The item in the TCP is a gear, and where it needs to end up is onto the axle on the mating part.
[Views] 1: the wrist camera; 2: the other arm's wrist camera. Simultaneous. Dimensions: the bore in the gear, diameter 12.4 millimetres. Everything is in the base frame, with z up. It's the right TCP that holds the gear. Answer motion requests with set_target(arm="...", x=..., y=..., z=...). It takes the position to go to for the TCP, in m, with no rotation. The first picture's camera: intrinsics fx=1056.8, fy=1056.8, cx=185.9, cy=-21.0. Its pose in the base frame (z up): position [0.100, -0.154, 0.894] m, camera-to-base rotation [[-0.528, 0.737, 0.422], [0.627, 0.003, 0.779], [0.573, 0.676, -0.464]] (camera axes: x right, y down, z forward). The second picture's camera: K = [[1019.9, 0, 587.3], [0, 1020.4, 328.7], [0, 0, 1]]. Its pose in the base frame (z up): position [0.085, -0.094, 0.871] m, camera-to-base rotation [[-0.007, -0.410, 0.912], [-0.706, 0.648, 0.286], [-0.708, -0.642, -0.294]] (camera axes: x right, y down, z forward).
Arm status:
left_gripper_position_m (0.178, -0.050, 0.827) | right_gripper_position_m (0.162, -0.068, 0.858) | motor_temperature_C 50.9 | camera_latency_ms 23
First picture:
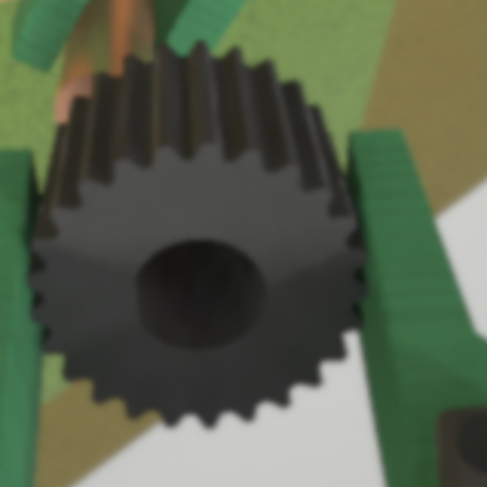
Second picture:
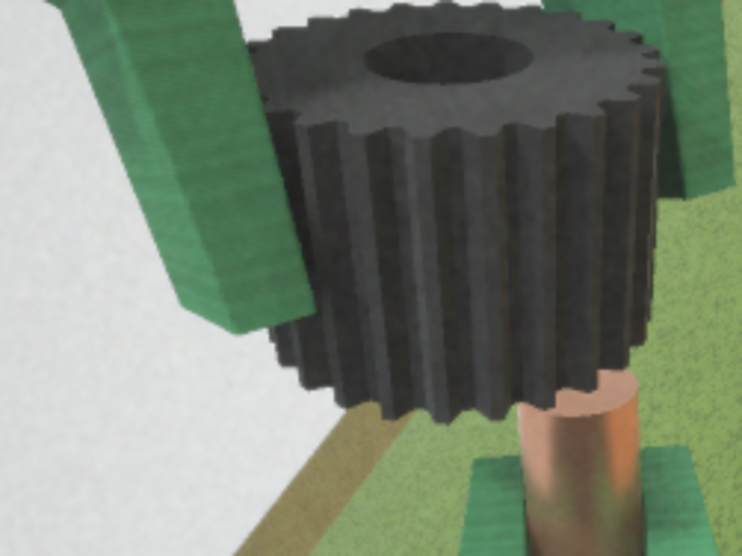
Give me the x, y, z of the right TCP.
(0.162, -0.068, 0.858)
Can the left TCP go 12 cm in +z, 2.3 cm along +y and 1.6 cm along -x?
set_target(arm="left", x=0.162, y=-0.027, z=0.947)
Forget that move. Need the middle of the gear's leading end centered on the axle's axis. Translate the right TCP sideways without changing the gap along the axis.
set_target(arm="right", x=0.168, y=-0.075, z=0.852)
